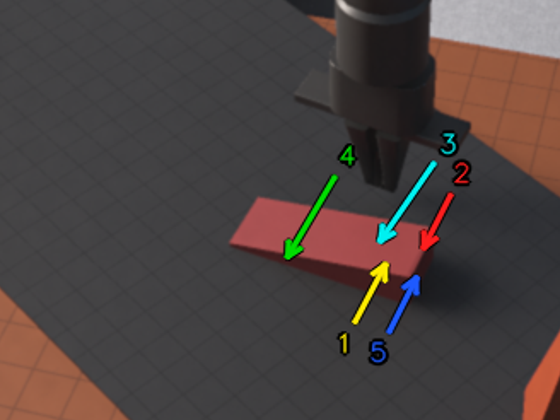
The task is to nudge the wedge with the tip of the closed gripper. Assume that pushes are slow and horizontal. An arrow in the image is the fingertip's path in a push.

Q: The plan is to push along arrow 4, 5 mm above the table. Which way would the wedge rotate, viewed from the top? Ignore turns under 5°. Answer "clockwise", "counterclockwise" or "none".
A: counterclockwise
